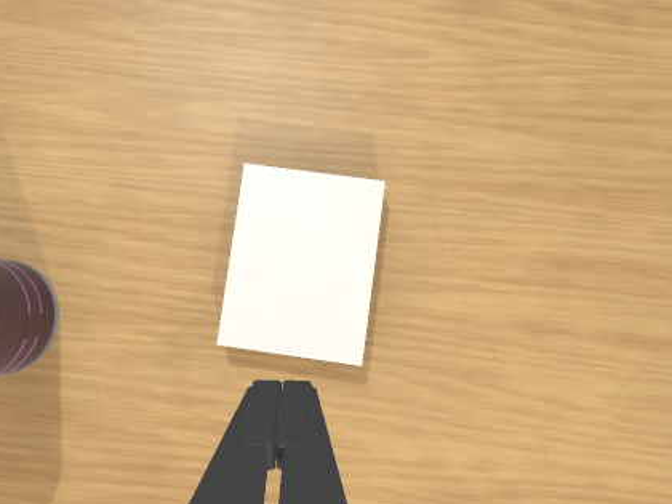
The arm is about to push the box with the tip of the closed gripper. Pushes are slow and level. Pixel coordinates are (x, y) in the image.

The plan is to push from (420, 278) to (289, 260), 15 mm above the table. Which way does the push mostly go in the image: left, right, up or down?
left

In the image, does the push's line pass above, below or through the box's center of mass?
Through it

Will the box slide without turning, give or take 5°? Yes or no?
Yes
